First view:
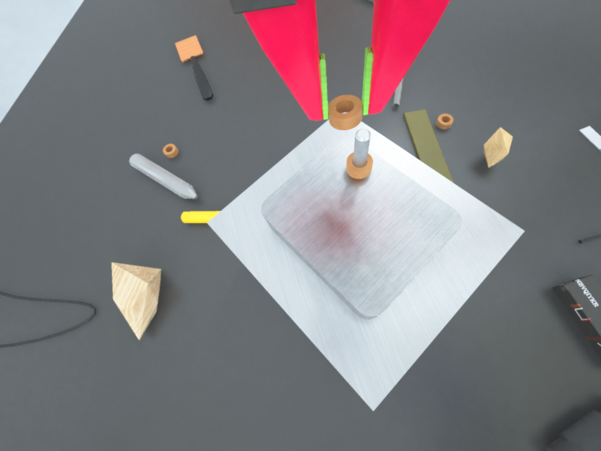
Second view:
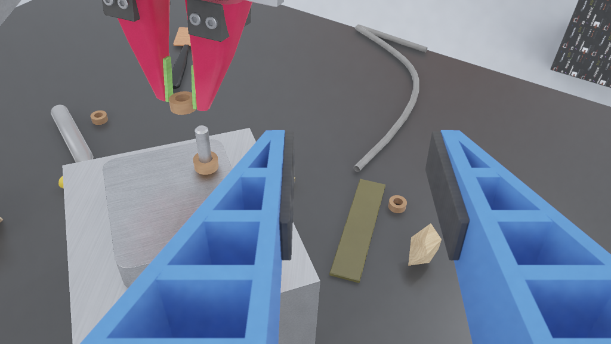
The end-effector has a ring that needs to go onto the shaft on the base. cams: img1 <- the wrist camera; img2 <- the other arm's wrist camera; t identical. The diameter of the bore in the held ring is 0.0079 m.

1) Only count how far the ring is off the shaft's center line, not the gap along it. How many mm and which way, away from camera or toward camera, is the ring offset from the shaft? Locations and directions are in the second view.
4.3 mm away from the camera.
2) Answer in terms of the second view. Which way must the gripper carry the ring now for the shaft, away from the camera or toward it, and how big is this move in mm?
Toward the camera, 4.3 mm.
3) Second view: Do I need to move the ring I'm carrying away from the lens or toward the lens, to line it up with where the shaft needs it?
I need to move it toward the lens.
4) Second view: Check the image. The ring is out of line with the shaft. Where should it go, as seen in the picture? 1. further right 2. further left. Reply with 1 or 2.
1
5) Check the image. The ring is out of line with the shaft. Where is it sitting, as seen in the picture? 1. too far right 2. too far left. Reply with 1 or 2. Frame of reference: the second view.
2
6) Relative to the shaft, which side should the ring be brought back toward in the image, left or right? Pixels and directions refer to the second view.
Right
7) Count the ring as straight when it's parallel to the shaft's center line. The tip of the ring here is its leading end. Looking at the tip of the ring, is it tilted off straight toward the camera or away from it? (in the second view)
Toward
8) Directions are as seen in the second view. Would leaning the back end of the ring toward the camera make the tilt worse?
No
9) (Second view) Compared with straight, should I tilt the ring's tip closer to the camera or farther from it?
Farther from the camera.
